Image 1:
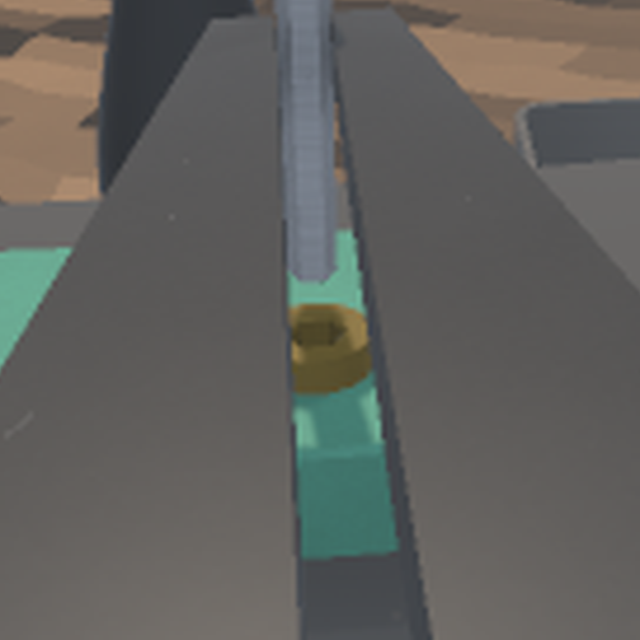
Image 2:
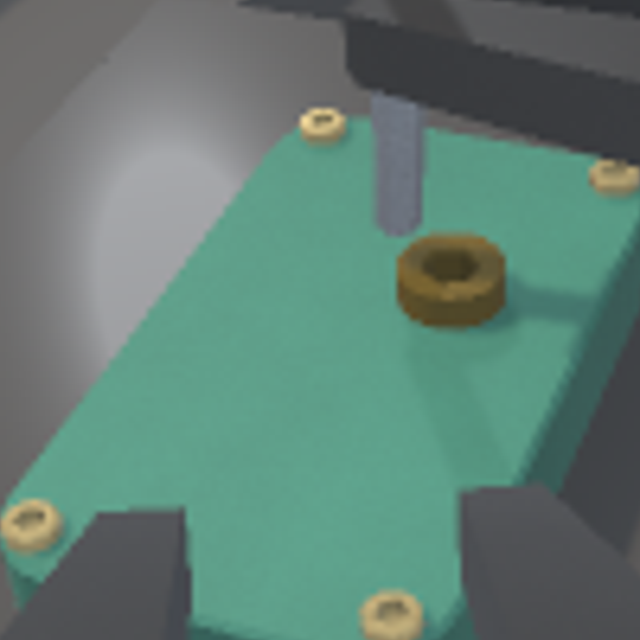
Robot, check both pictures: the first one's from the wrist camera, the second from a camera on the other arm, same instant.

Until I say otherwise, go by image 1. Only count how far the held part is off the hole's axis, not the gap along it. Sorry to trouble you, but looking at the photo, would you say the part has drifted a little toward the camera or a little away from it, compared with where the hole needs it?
away

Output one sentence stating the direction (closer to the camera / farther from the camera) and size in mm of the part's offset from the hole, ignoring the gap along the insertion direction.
The part is 6.4 mm farther from the camera.

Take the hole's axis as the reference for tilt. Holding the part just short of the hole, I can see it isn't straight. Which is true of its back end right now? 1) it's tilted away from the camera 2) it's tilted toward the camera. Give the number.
2

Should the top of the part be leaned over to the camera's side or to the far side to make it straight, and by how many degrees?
To the far side, 2 degrees.
